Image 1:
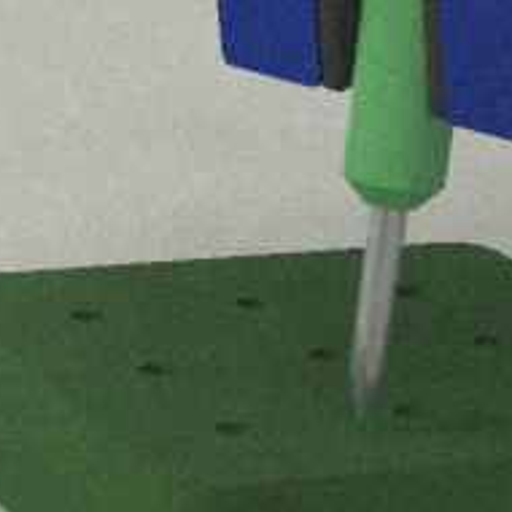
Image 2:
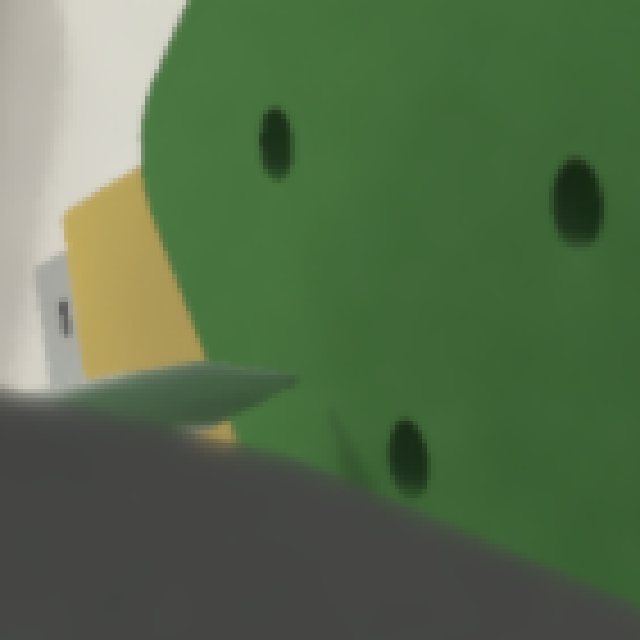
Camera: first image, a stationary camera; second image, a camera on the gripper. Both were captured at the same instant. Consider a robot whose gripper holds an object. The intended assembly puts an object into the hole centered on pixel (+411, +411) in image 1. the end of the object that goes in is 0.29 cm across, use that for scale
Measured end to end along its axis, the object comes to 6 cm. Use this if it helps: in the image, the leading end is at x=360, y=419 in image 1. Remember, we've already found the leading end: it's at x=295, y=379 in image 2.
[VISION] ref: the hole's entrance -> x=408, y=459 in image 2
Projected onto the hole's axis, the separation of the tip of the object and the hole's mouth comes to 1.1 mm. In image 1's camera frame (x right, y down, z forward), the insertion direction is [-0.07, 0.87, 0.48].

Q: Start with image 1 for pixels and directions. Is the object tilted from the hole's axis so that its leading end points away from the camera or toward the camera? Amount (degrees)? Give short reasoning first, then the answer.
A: If it were straight, the object would be seen about 72° from end-on
It's seen about 75° from end-on
Its rear end leans 75 - 72 = 3° away from the camera, so its leading end points toward the camera
Answer: Toward, 3°
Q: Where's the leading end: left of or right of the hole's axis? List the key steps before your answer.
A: Leading end at x=360, y=419, hole at x=411, y=411
Gap along the axis ≈ 1.1 mm
Pushed straight in, it lands at x=359, y=433
Its miss has a component of 50.1 px left
Scale that way ≈ 12.03 px/mm
Offset = 50.1 / 12.03 = 4.2 mm
Answer: Left
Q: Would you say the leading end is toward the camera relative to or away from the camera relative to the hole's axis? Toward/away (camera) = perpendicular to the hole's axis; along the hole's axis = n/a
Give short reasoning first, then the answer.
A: Image 1: leading end at x=360, y=419, hole at x=411, y=411
Image 2: leading end at x=295, y=379, hole at x=408, y=459
Let g be the gap along the axis, d the offset away from image 1's camera, and s the offset to the right in image 1
s ≈ -4.2 mm
In image 1 it looks -1.0 mm out along the axis: 0.95 g + 0.31 d = -1.0
In image 2 it looks 4.1 mm out along the axis: 0.88 g - 0.47 d - 0.02 s = 4.1
Solving: g = 1.1 mm, d = -6.5 mm
Answer: Toward
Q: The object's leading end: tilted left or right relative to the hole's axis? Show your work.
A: Leading end at x=360, y=419
30 mm back along its center line: x=411, y=42
If it were straight, that would be at x=381, y=43
The difference has a component of 29.9 px right
At about 12.95 px/mm, that's 29.9 / 12.95 = 2.3 mm
Its rear end leans asin(2.3 / 30) = 4° that way, so its leading end points left
Answer: Left
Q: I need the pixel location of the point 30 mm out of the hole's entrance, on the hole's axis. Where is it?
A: x=435, y=45
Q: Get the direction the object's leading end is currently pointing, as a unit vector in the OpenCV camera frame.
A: [-0.14, 0.89, 0.42]
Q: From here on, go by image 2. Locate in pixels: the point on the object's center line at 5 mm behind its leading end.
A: x=190, y=397
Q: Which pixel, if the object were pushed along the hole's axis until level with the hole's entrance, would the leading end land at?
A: x=320, y=376
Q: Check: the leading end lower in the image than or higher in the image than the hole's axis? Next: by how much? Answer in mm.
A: Higher, 3.7 mm
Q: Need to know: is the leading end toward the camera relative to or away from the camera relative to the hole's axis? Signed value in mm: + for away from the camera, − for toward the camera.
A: +6.8
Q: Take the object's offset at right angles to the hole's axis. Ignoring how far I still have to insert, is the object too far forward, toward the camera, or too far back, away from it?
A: It's too far back.
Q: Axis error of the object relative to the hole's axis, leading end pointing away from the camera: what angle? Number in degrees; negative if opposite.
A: +4
